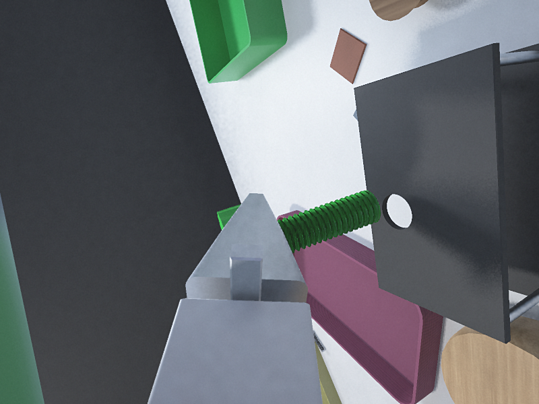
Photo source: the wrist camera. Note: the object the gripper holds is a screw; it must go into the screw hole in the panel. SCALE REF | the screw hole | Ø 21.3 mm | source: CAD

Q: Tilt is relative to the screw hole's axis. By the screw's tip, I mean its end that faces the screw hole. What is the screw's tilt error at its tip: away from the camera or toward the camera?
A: The tip is off by 13° toward the camera.
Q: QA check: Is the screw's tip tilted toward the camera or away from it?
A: The tip is tilted 13° toward the camera.
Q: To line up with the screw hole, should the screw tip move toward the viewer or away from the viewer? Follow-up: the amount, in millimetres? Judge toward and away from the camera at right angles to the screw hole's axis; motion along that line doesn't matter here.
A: 2.7 mm toward
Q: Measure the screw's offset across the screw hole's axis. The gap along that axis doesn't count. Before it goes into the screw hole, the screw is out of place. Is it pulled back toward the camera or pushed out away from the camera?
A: Pushed out
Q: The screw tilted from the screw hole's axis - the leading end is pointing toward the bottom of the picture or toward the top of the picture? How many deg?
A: 0°
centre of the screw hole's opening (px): (396, 212)
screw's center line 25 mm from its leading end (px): (332, 219)
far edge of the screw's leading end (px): (364, 208)
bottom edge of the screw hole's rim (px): (403, 229)
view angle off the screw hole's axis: 45°
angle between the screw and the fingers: 70°
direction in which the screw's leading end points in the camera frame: [0.93, -0.31, 0.20]
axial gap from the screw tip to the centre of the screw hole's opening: 13.0 mm
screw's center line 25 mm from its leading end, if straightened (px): (336, 217)
